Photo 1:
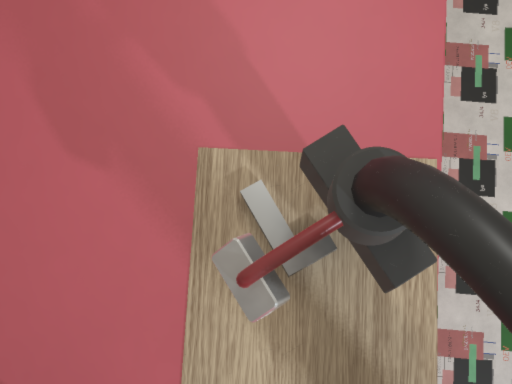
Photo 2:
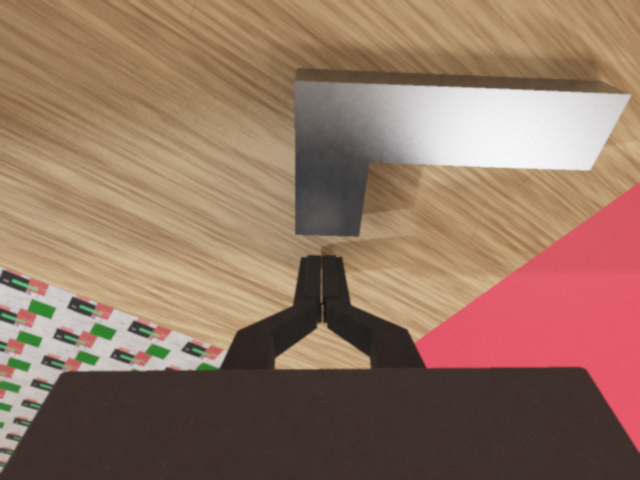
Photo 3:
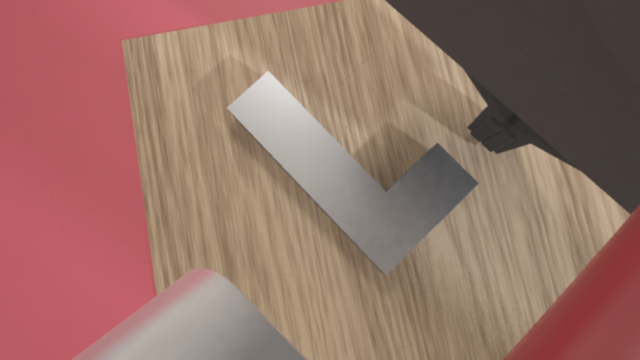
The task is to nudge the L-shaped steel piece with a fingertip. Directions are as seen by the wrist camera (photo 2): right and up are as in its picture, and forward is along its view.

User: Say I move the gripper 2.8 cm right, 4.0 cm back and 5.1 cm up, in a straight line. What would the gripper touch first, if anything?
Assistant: The L-shaped steel piece

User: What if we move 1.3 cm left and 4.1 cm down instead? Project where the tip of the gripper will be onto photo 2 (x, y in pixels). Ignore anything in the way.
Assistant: (292, 361)
